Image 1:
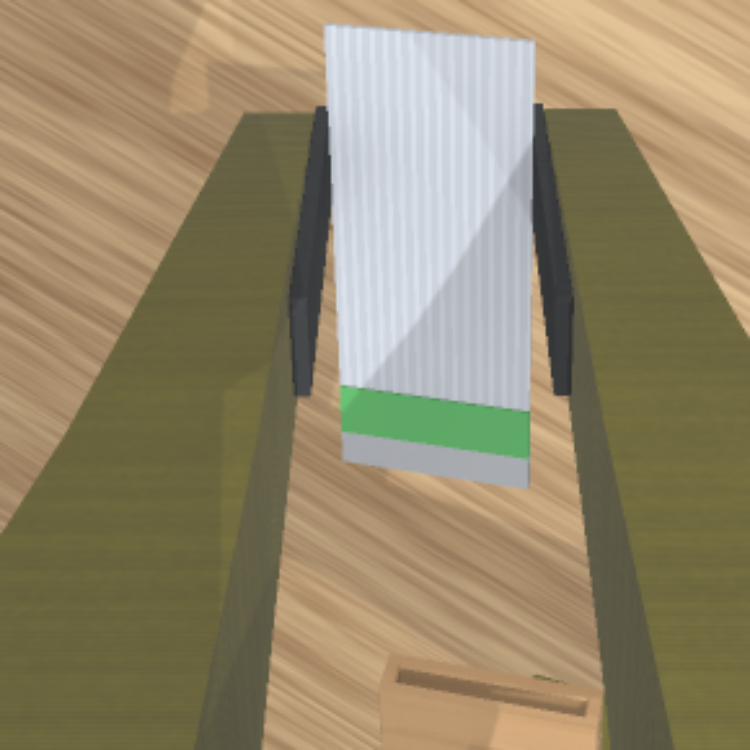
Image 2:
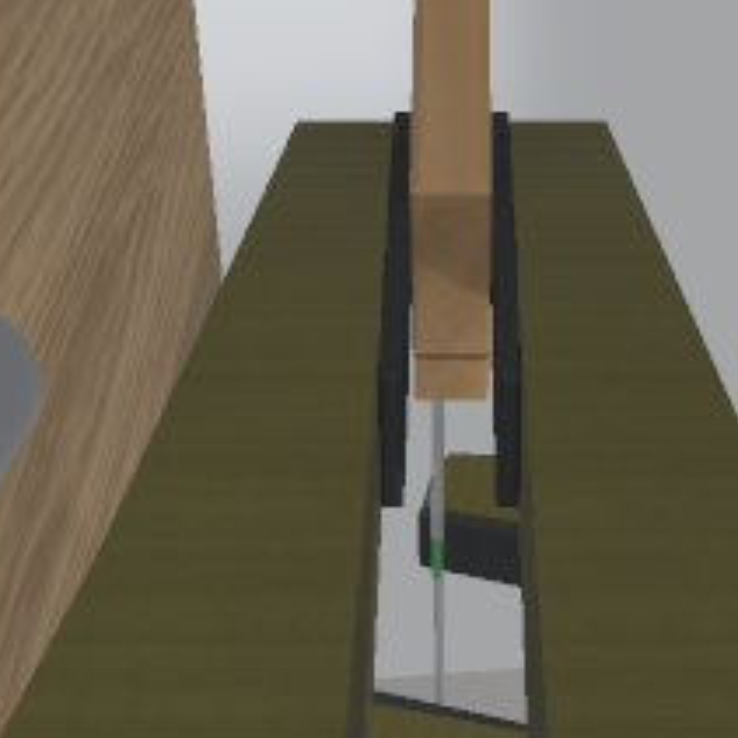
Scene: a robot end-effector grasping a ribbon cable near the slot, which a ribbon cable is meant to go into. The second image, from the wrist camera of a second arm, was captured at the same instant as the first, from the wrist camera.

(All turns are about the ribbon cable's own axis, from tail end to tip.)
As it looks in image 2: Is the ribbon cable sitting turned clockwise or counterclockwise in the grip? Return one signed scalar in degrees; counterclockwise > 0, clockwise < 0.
+13
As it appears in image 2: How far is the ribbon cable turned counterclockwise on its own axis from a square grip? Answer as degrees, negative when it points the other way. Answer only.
+13
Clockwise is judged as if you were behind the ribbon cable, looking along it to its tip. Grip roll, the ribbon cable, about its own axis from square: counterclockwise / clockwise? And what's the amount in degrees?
clockwise, 13 deg
